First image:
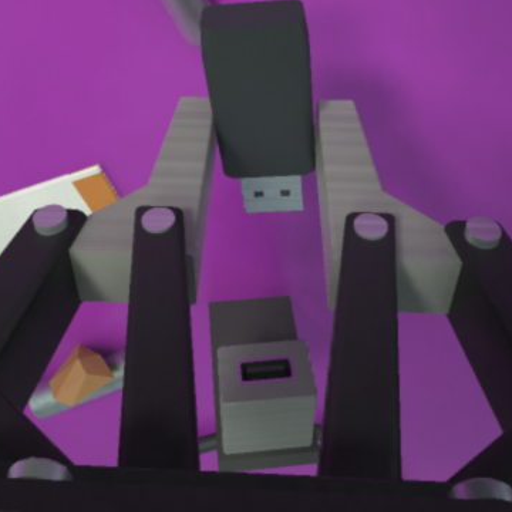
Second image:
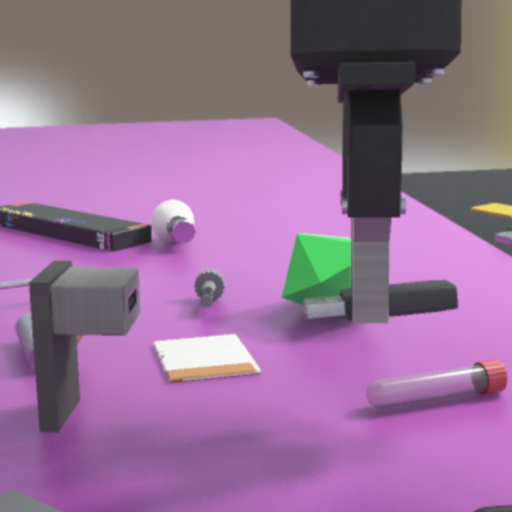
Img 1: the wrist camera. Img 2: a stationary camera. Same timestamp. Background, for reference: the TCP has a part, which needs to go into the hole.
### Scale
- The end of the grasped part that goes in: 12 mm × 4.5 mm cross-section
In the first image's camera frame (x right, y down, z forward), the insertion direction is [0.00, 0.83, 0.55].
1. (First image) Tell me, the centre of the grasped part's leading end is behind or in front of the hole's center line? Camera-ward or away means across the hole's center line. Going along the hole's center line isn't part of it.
behind

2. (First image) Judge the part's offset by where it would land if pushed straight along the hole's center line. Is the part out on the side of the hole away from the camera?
Yes

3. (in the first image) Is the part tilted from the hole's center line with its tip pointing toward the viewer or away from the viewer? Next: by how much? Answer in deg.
away, 6°

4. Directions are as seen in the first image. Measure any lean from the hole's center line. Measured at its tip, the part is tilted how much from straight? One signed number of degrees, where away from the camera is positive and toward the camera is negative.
+6°

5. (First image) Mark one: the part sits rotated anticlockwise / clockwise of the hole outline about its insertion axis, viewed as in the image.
clockwise

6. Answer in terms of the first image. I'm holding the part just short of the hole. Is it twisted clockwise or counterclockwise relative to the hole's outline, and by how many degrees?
Clockwise, 8 degrees.

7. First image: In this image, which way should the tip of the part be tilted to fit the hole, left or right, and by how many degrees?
Left, 6 degrees
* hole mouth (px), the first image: [266, 370]
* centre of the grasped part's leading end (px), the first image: [274, 203]
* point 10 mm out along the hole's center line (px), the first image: [266, 345]
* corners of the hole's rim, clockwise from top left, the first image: [240, 362], [289, 358], [292, 377], [242, 381]
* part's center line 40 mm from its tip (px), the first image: [255, 44]
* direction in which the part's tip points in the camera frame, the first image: [0.11, 0.77, 0.63]
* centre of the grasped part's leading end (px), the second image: [305, 309]
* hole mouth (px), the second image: [132, 300]
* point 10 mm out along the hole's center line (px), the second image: [163, 301]
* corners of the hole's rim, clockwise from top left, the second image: [136, 287], [136, 302], [128, 314], [128, 298]
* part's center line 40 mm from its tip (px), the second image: [432, 295]
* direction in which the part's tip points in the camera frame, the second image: [-0.99, 0.11, 0.03]
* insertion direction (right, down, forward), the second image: [-0.99, 0.00, 0.13]
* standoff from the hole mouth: 55.4 mm
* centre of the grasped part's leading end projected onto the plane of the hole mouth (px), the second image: [132, 306]
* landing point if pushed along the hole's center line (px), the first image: [268, 363]
